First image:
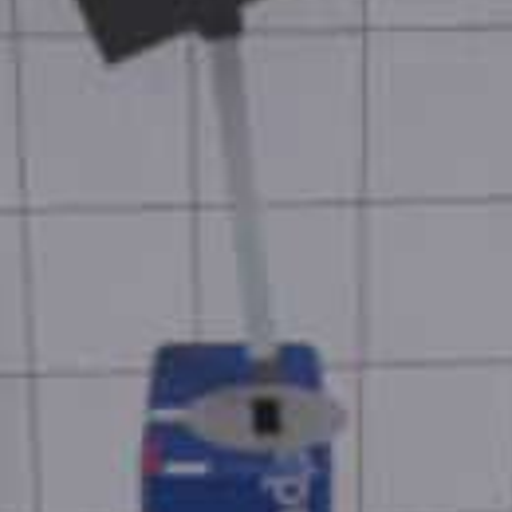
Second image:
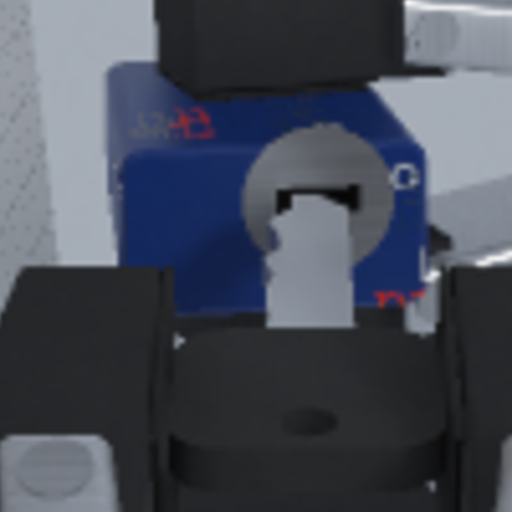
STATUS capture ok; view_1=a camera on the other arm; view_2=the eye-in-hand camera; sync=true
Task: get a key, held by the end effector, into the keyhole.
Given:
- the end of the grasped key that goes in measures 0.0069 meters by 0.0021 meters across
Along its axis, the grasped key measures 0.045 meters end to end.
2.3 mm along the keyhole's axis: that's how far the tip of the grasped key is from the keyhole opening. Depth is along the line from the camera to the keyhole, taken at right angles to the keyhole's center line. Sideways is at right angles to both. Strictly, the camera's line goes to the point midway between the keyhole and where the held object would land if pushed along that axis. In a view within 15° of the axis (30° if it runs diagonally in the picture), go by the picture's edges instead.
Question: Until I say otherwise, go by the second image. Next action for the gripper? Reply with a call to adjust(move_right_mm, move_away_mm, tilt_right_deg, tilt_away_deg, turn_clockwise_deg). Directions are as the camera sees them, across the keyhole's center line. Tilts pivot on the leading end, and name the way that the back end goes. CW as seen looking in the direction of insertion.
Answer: adjust(1.2, 0.7, 9, -4, 0)
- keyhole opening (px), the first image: (266, 416)
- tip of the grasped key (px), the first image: (267, 382)
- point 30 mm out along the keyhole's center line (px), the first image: (269, 34)
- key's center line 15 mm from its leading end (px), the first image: (243, 196)
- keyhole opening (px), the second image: (318, 200)
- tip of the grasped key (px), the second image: (305, 207)
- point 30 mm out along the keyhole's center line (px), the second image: (373, 302)
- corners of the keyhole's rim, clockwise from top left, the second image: (276, 188), (360, 184), (360, 212), (276, 216)
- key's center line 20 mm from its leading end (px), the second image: (306, 306)
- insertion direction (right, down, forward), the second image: [-0.12, -0.17, 0.98]
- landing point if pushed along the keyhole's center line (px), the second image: (302, 200)
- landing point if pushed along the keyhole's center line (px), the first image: (267, 409)
